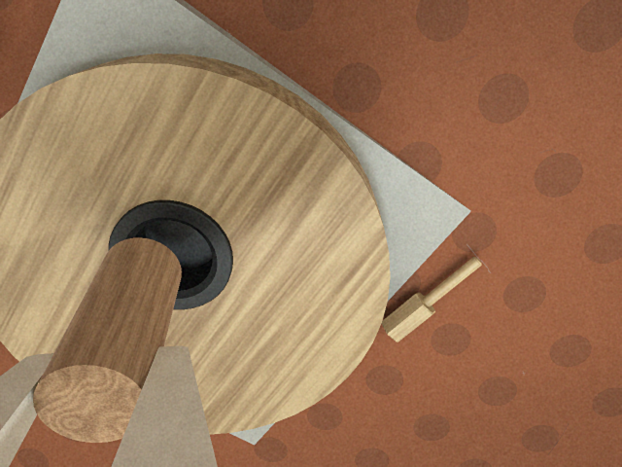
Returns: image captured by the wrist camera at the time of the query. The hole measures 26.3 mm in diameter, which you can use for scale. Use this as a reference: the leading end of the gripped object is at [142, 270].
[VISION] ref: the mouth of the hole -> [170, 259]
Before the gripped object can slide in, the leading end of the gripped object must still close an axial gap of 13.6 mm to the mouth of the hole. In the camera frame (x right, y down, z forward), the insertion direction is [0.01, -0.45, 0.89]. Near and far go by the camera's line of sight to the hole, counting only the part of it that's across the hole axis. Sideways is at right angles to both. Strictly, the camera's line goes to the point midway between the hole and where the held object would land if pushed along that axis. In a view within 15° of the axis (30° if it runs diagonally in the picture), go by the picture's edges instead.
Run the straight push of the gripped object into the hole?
Not yet. Tilt the gripped object's tail end 6° left, pivoting on its tip. Shift the gripped object 5.6 mm right. Then guide it straight in.
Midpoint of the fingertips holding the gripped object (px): [111, 355]
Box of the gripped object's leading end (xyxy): [103, 238, 181, 301]
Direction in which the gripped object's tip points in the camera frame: [-0.09, -0.48, 0.87]
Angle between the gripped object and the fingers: 8°
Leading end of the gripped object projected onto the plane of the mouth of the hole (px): [155, 248]
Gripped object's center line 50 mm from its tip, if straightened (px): [66, 398]
